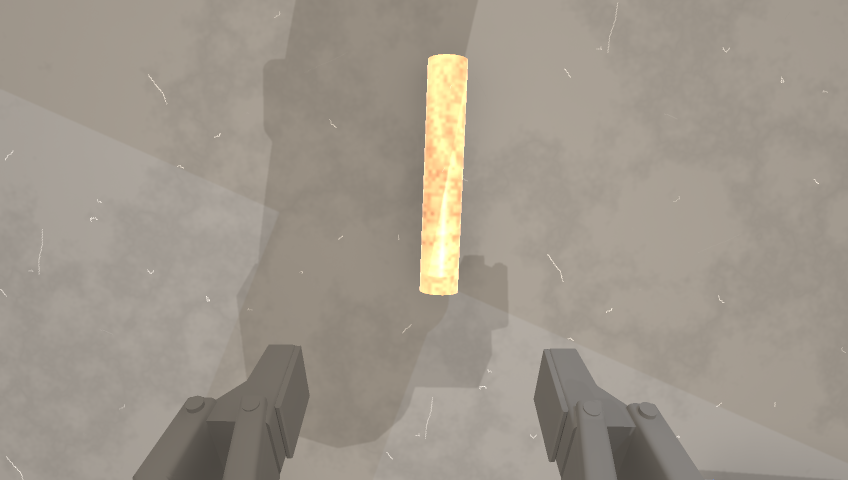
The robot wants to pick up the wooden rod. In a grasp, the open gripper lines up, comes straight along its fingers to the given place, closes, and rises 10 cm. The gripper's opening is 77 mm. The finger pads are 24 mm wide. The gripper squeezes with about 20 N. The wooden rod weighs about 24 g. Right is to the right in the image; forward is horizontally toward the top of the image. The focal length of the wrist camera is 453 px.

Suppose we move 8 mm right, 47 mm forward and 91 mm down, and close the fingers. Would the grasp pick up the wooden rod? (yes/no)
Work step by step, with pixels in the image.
Open fingertips: [364, 216] and [512, 218]
Their height above the table: 15 mm
Way in: clear.
The fingers overlap it by 12 mm from their tips.
Width at the pads: 19 mm
Once gripped, the pads press on it about 5° from head-on.
Weight: about 24 g
Center of mass: [443, 178]
The pads can hold that.
Answer: yes

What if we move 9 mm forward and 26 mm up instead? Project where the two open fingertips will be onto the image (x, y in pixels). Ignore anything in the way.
[279, 378] and [562, 382]

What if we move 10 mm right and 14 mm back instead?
[337, 411] and [567, 414]

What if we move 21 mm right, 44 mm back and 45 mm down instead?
[381, 426] and [556, 429]

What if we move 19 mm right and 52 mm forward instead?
[360, 215] and [601, 218]
